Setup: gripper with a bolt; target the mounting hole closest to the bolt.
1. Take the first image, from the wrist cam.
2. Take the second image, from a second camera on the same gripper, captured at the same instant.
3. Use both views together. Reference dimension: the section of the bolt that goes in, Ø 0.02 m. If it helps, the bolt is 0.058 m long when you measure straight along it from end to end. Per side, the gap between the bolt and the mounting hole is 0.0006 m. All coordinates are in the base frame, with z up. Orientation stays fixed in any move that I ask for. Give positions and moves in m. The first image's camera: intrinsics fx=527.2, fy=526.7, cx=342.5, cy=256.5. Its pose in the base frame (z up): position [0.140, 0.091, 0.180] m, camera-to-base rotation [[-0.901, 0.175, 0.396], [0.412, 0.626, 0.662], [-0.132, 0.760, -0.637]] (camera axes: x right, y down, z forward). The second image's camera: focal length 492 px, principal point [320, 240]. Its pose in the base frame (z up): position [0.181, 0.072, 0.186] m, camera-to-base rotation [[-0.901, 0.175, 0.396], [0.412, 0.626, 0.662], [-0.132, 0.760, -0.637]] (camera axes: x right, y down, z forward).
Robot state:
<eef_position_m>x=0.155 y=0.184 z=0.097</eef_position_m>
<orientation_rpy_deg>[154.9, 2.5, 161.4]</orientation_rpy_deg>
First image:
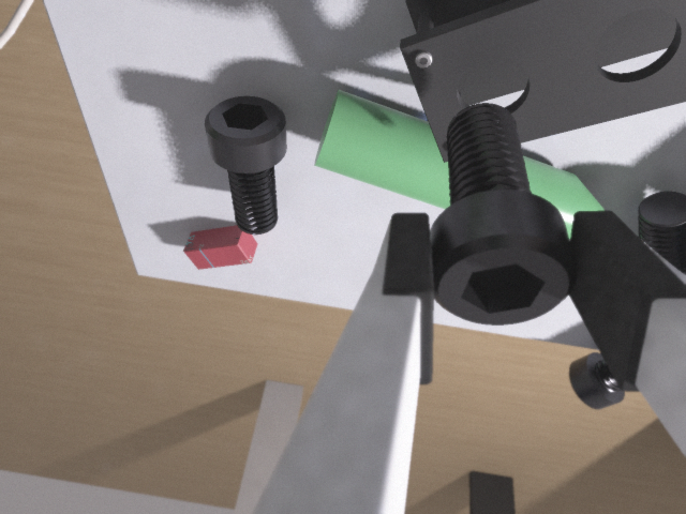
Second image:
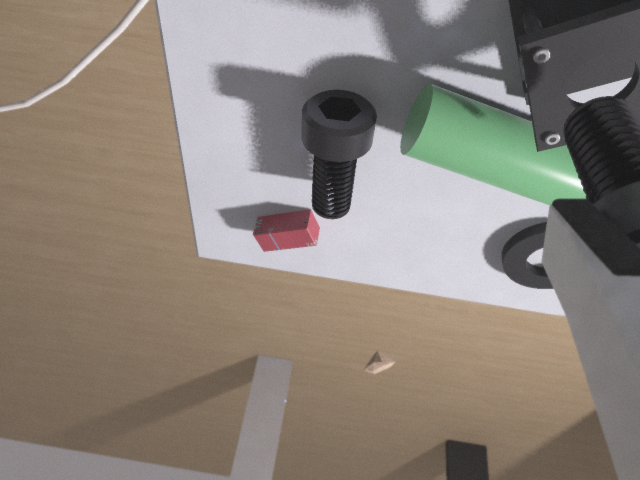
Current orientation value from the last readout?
[154.9, 2.5, 161.4]
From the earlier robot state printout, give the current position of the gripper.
x=0.155 y=0.184 z=0.097
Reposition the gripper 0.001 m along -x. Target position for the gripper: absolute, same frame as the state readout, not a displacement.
x=0.154 y=0.184 z=0.097
